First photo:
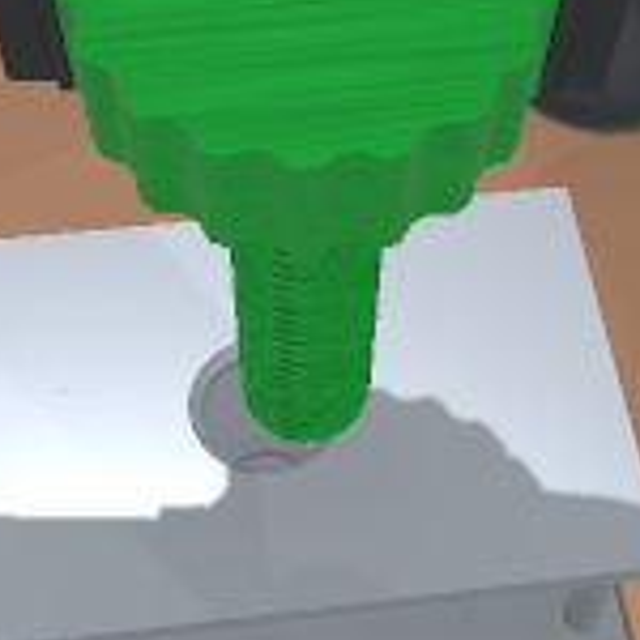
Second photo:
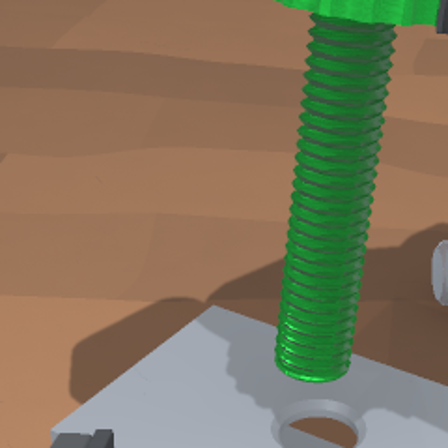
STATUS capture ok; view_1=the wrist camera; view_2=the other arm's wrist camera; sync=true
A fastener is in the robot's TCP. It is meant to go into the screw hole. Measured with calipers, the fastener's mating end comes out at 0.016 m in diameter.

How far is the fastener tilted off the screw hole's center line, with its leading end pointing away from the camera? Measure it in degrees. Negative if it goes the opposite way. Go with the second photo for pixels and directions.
-6

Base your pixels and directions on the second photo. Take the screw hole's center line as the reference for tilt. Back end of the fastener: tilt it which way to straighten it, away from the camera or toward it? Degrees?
Toward the camera, 6°

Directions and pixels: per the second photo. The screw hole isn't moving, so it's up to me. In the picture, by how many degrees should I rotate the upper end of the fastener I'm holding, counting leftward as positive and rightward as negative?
5°

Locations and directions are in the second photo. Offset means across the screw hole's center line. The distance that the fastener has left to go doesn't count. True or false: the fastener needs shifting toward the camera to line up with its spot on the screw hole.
True

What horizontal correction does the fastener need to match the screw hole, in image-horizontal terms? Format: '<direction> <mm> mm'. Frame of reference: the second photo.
right 1.9 mm
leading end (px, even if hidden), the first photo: (306, 383)
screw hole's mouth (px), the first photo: (265, 403)
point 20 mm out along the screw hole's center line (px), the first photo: (264, 321)
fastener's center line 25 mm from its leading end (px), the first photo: (306, 296)
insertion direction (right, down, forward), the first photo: [-0.03, 0.62, 0.79]
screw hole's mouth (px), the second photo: (318, 427)
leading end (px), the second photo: (311, 364)
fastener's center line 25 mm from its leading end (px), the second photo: (325, 253)
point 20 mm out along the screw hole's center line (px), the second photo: (321, 347)
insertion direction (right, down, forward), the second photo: [-0.05, 0.82, 0.56]
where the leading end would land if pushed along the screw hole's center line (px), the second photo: (310, 410)
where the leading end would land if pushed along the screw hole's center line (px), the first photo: (304, 428)

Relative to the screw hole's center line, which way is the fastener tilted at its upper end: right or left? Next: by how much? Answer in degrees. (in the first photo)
1° left
